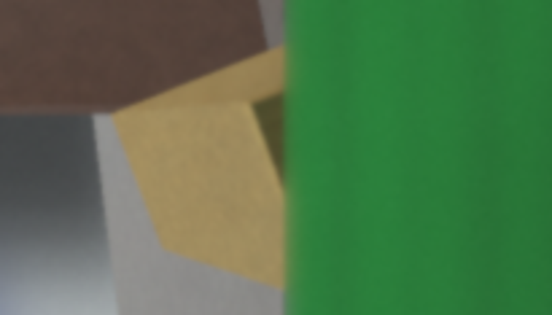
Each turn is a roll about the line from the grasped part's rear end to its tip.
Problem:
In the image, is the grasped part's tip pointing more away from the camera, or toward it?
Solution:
away
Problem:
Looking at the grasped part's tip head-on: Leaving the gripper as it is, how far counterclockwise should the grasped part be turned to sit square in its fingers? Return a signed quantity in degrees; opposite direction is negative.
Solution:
22
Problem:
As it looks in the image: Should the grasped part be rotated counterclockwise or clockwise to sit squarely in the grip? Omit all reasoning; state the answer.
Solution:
clockwise
